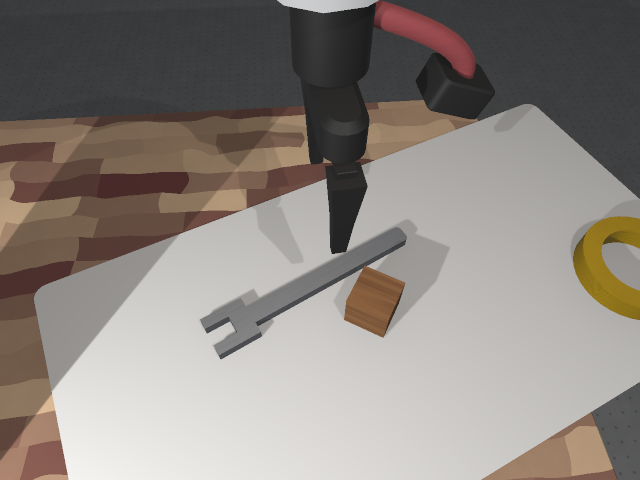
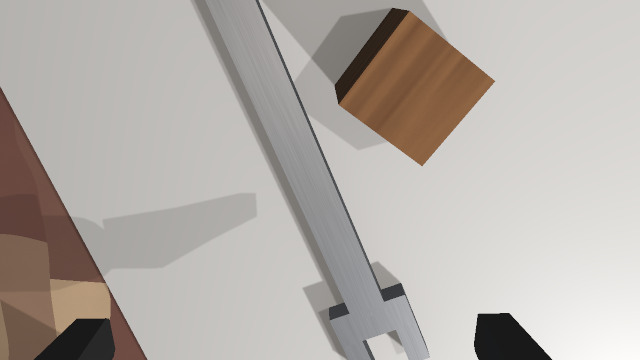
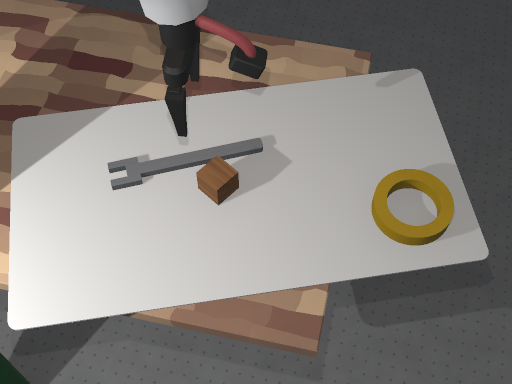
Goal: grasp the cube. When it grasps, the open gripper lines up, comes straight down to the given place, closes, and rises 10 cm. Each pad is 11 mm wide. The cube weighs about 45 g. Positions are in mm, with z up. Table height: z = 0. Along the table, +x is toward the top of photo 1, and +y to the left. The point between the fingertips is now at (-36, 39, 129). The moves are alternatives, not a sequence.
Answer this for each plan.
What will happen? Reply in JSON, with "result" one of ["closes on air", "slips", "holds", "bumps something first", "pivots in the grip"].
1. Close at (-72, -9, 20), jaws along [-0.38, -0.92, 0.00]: {"result": "holds"}
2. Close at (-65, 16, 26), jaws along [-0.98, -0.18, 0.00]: {"result": "slips"}
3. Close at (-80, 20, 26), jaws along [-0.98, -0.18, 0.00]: {"result": "slips"}
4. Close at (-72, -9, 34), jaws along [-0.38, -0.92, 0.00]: {"result": "holds"}
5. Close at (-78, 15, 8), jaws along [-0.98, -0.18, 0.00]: {"result": "bumps something first"}
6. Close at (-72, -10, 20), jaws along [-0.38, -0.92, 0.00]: {"result": "holds"}
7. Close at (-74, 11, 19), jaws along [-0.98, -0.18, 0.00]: {"result": "slips"}
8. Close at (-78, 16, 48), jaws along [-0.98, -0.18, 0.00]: {"result": "closes on air"}
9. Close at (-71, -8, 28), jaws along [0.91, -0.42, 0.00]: {"result": "holds"}
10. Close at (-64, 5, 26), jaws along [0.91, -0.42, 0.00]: {"result": "holds"}
